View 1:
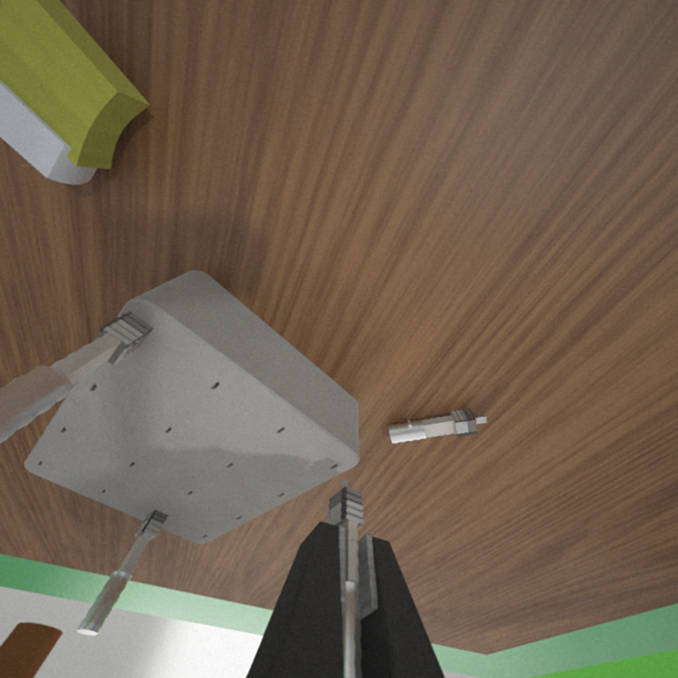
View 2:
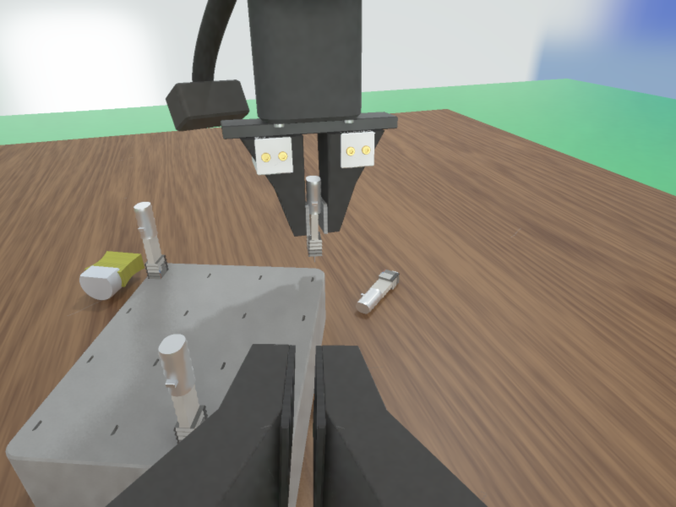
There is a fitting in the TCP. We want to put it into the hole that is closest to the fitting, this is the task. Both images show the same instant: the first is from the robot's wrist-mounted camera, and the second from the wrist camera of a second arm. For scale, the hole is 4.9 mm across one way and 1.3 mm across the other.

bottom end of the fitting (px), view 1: (345, 480)
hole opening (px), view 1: (333, 466)
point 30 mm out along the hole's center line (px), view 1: (327, 550)
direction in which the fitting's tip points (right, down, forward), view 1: [0.04, -0.51, 0.86]
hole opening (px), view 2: (312, 279)
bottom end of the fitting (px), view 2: (314, 260)
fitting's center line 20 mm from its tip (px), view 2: (314, 229)
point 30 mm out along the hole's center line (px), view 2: (310, 232)
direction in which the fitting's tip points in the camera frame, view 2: [-0.01, 0.87, 0.49]
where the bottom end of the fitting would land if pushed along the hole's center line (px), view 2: (314, 273)
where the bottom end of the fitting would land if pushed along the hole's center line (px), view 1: (346, 461)
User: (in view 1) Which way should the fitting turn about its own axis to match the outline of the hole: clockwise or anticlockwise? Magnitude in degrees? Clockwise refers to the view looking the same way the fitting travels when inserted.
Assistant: Unclear from this view: somewhere between 35.0° clockwise and 4.0° anticlockwise. I'd look again from closer, or from another side.
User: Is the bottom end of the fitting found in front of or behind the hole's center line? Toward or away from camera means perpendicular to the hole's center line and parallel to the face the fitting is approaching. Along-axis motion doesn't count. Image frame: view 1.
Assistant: in front
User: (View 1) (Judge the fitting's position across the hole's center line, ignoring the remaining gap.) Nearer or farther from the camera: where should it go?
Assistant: farther
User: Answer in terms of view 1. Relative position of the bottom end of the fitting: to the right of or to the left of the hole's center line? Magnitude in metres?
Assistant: 0.0052 m right
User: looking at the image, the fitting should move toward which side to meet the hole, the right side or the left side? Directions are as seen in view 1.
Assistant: the left side
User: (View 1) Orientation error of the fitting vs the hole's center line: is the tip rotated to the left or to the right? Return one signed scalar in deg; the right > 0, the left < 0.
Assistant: -0.8
